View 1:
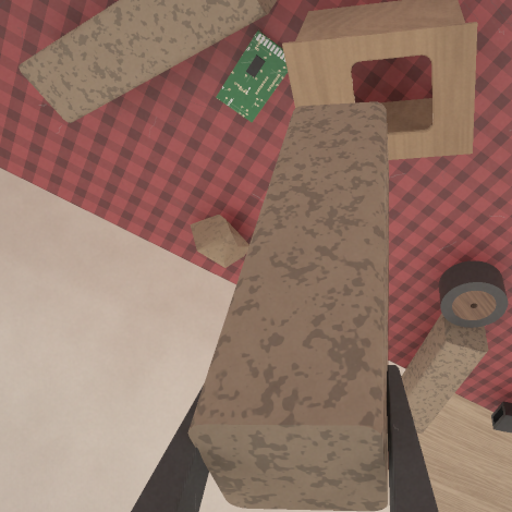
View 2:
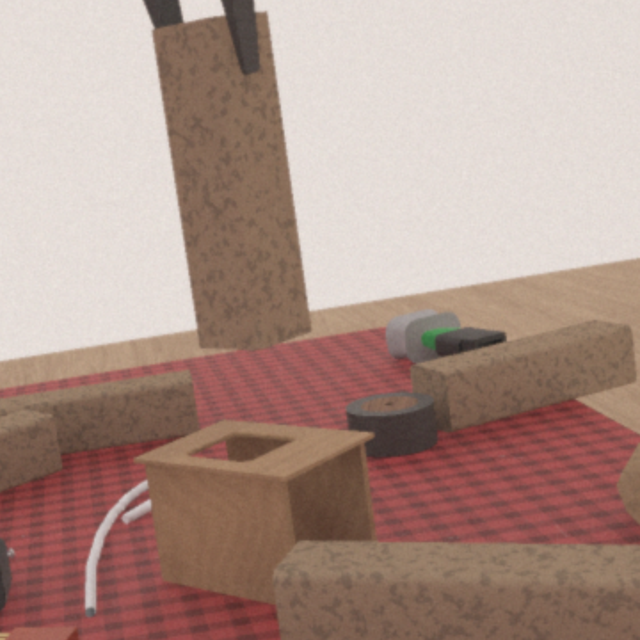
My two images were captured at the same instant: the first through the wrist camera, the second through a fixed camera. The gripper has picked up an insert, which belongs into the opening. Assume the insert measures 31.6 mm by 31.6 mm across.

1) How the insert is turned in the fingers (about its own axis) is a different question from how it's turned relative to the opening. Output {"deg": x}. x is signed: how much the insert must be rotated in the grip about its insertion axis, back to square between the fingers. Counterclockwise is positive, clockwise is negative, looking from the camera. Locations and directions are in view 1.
{"deg": -5}

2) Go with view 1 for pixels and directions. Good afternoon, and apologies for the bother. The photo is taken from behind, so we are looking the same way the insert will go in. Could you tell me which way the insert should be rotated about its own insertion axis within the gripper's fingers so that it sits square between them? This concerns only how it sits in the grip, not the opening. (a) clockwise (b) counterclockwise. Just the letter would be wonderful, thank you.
a

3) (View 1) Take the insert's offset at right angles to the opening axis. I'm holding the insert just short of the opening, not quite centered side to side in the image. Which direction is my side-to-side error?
Leftward.

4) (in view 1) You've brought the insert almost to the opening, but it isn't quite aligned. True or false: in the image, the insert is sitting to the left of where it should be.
True

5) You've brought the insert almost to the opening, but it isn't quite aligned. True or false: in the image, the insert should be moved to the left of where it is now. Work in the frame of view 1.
False

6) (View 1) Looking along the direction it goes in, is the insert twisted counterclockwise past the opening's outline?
No.
